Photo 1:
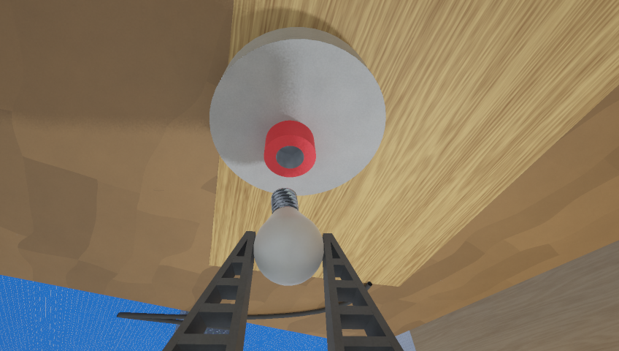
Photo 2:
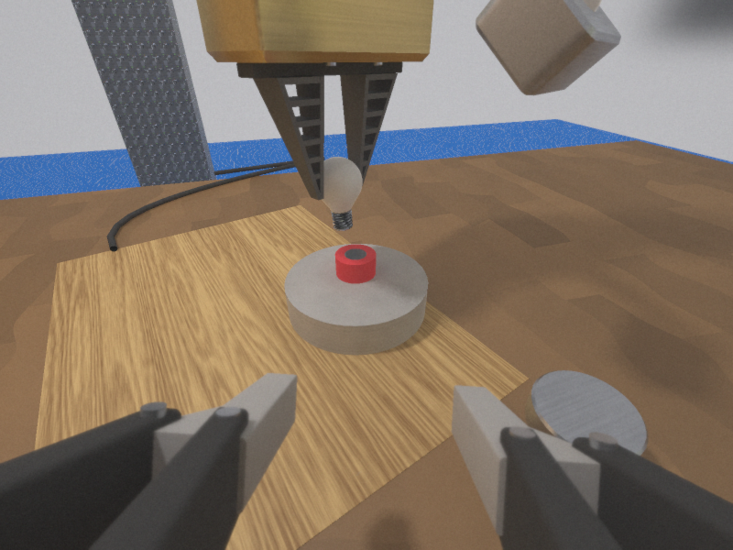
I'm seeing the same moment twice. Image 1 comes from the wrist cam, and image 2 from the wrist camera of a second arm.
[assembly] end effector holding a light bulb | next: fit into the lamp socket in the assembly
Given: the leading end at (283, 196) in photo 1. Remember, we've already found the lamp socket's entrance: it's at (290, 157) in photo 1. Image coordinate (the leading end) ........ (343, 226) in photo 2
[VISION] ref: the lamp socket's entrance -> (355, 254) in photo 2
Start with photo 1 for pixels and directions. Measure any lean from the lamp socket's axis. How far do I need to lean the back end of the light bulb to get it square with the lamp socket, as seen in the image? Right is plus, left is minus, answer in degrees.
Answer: -5°
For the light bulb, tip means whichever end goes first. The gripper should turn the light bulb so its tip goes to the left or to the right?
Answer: So the tip goes to the right.
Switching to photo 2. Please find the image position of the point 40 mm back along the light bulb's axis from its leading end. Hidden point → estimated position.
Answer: (336, 169)
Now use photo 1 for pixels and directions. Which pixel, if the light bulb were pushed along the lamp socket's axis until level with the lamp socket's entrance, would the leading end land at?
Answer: (284, 178)
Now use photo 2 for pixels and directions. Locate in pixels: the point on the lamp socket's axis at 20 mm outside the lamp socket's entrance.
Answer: (355, 227)
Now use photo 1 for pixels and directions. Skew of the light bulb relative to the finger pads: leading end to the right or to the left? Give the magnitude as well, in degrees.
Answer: Left, 6 degrees
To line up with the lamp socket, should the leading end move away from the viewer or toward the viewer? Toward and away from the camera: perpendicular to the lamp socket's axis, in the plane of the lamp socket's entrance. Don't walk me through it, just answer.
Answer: Toward
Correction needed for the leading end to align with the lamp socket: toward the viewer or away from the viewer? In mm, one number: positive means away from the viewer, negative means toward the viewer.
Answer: -14.7
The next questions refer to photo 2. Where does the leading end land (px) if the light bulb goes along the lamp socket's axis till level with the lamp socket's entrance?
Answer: (343, 245)
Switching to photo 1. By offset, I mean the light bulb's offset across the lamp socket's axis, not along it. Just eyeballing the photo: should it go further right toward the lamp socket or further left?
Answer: It should go further right.
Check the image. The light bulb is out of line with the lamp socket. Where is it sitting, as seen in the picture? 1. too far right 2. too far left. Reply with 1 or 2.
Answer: 2
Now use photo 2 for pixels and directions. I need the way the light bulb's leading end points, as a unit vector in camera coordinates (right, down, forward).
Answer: [0.06, 0.79, 0.61]
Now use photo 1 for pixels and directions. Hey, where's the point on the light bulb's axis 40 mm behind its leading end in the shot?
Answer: (290, 264)
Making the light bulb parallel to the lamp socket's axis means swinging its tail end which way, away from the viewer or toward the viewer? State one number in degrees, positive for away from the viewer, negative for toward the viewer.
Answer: 0
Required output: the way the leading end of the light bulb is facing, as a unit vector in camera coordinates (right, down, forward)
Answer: [-0.11, -0.66, 0.74]
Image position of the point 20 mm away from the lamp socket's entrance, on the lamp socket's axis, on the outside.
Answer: (290, 182)
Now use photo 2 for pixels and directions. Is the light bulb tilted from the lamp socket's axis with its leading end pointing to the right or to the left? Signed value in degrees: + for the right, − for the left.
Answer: 3
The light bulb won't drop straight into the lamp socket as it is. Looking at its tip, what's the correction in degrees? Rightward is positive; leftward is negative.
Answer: -3°
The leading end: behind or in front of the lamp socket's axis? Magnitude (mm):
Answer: Behind, 12.7 mm
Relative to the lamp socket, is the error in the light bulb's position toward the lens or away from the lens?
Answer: Away from the lens
